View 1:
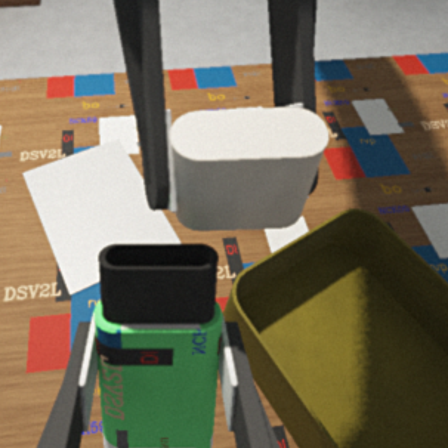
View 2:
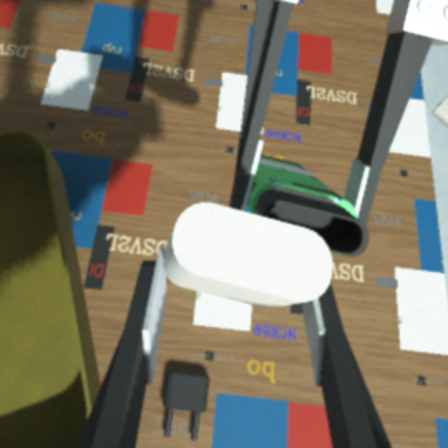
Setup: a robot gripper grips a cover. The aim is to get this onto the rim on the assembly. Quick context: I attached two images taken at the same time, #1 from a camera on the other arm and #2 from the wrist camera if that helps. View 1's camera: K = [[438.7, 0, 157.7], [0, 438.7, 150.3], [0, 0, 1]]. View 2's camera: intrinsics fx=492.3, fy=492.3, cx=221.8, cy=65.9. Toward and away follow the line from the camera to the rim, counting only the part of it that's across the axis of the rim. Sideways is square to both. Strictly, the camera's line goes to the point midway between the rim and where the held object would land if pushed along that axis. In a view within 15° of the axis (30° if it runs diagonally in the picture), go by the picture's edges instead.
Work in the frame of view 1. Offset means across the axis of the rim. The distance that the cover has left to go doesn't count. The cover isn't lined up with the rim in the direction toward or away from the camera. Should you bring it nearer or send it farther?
Nearer

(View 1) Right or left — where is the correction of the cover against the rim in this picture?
Left

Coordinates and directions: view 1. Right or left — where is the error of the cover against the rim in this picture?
Right

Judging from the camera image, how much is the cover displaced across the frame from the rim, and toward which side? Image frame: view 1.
18.7 mm toward the right

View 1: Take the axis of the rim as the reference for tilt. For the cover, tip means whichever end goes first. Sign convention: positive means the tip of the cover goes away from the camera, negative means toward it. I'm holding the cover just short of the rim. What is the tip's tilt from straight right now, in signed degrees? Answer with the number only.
26

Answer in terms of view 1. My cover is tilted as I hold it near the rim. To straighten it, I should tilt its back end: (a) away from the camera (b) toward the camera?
a

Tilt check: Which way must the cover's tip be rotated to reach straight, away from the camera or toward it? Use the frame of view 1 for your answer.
The tip must be rotated 26° toward the camera.

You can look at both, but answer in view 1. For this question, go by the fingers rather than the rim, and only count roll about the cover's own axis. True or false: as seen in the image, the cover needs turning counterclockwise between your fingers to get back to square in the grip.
True

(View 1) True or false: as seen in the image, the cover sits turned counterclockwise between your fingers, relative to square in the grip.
False
